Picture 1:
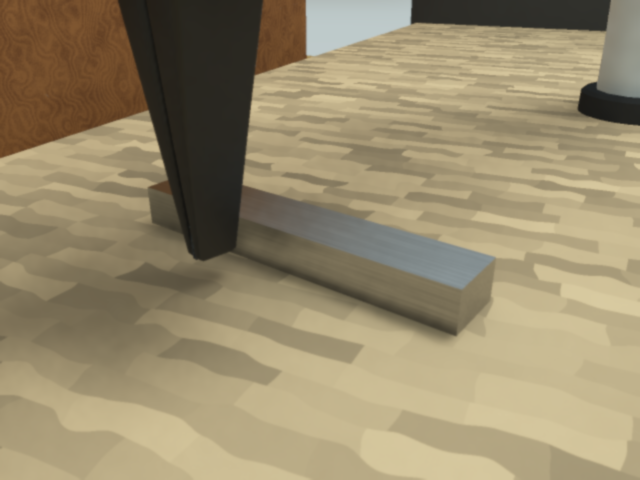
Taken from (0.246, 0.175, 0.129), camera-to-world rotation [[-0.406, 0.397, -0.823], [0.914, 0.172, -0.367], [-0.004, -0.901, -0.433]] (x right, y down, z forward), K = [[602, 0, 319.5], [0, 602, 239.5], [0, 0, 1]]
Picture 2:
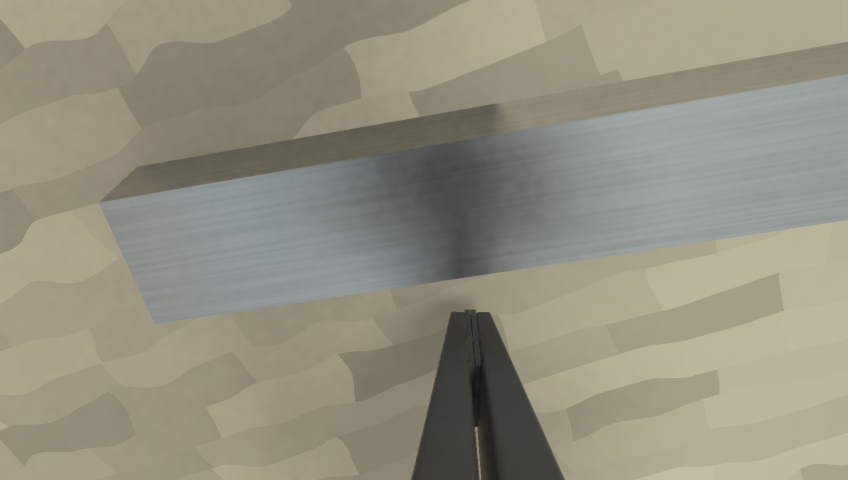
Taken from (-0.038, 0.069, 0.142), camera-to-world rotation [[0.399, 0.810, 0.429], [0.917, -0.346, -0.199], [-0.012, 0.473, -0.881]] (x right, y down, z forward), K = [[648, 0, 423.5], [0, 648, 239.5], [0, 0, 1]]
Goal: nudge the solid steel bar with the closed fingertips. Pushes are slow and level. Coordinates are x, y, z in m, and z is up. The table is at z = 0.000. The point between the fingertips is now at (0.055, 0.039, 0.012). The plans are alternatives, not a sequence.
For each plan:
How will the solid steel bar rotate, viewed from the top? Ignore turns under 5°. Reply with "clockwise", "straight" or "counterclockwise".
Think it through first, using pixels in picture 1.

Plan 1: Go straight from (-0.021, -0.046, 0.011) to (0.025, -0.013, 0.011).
Center of mass: (299, 237)
Path: (160, 174) to (156, 211)
Looking along the push, its line passes 0.065 m right of the center of mass.
Pushing on the right turns it counterclockwise.
Answer: counterclockwise

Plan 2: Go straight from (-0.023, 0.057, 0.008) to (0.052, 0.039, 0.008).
Center of mass: (299, 237)
Path: (323, 205) to (216, 260)
Looking along the push, its line passes 0.017 m right of the center of mass.
Pushing on the right turns it counterclockwise.
Answer: counterclockwise

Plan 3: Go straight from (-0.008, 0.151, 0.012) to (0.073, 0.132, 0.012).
Center of mass: (299, 237)
Path: (503, 241) to (411, 325)
Looking along the push, its line passes 0.078 m left of the center of mass.
Pushing on the left turns it clockwise.
Answer: clockwise
